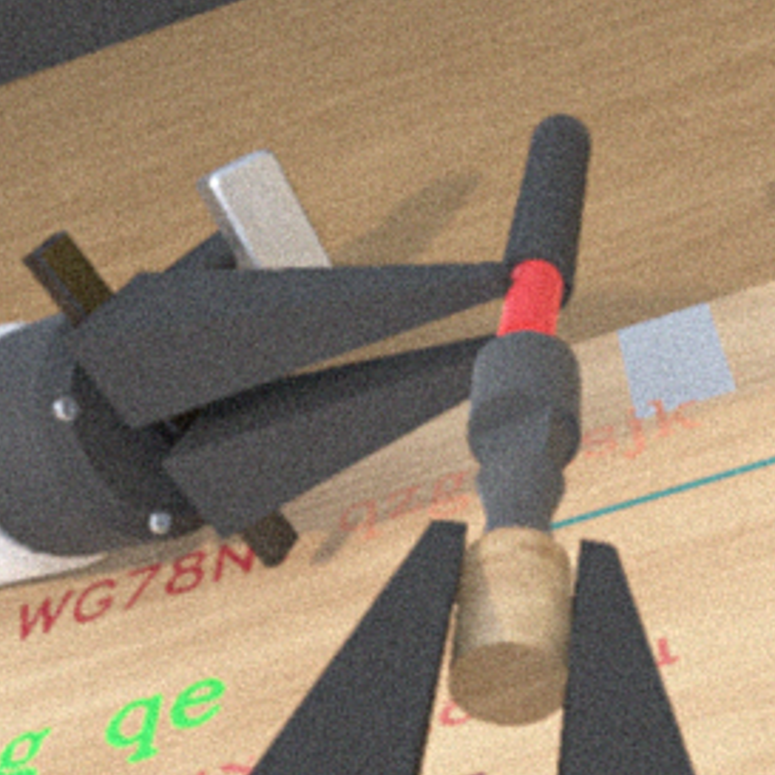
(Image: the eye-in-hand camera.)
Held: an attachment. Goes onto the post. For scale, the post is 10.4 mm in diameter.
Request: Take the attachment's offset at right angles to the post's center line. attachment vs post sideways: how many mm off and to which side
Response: 1 mm, right
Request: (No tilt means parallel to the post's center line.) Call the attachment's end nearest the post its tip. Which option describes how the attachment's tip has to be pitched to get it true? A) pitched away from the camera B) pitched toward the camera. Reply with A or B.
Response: A
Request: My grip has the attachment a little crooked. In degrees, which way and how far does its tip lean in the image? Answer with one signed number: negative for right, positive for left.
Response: 3.5°
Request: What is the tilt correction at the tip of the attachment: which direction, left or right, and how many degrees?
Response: Right, 3.5°
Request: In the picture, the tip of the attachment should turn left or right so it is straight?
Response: right
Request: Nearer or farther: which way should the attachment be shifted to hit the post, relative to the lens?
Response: Farther
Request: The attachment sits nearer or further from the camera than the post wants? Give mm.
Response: Nearer, 1 mm.
